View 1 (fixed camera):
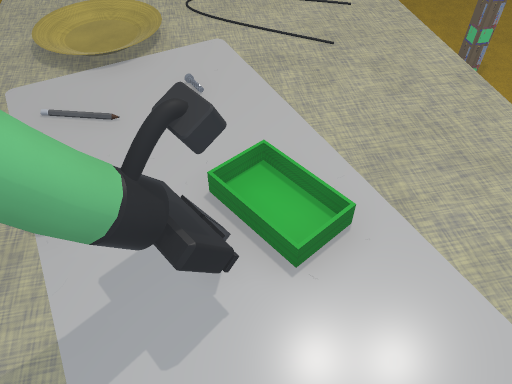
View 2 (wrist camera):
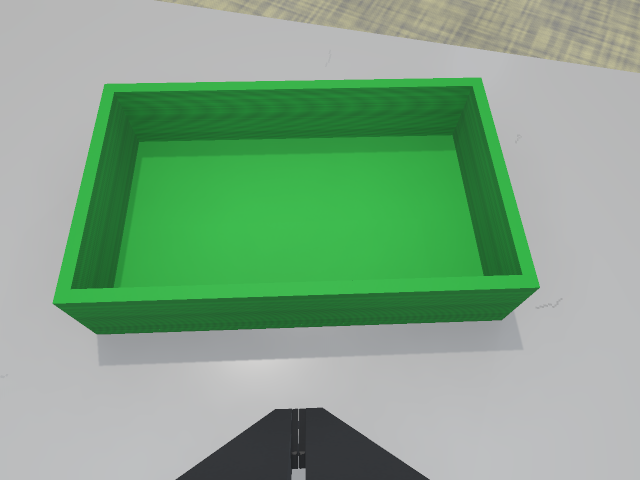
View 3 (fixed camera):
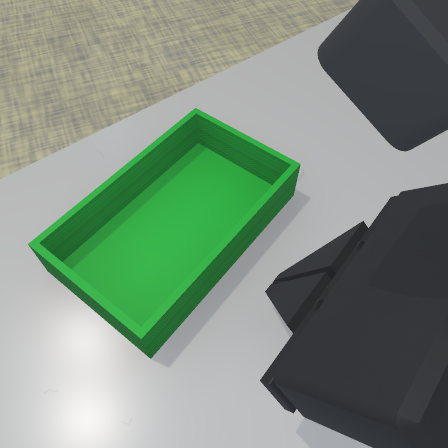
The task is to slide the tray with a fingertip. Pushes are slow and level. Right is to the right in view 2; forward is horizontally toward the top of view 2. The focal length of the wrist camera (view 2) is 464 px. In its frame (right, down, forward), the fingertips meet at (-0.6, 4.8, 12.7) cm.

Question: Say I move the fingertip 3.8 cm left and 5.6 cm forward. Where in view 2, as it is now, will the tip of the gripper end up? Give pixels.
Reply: (187, 235)

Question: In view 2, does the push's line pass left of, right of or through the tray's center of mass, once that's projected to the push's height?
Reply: Left of it

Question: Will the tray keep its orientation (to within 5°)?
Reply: No.

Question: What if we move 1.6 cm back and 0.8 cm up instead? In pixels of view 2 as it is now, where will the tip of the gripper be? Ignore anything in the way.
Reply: (296, 478)

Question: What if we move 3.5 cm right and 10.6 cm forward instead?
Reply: (396, 120)
